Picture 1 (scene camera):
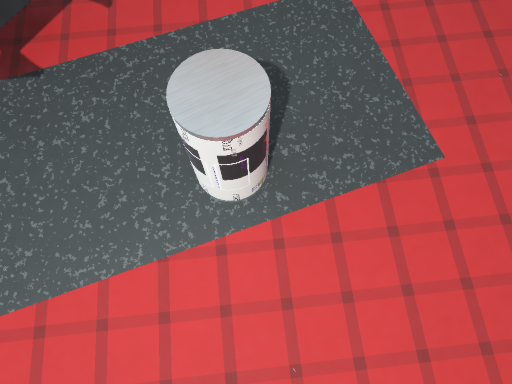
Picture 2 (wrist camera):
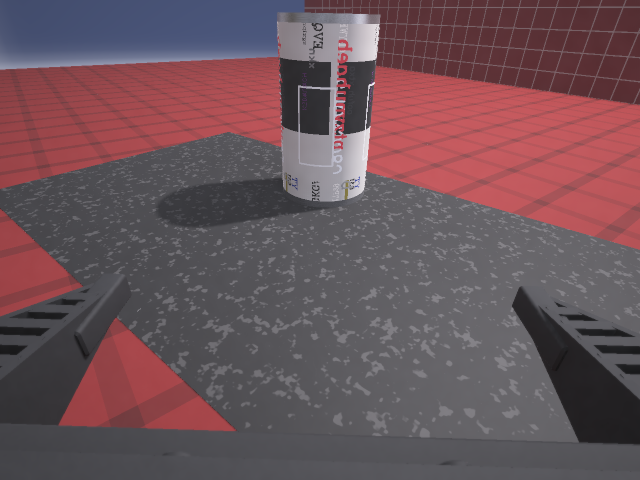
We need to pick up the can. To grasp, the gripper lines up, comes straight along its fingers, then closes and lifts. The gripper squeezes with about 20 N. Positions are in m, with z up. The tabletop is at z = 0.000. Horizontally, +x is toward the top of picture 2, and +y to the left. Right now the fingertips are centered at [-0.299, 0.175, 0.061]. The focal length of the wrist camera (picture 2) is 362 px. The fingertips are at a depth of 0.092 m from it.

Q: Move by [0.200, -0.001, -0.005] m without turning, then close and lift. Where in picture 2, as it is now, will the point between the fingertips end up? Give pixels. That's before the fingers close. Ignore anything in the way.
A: [322, 120]

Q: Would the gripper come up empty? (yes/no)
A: no
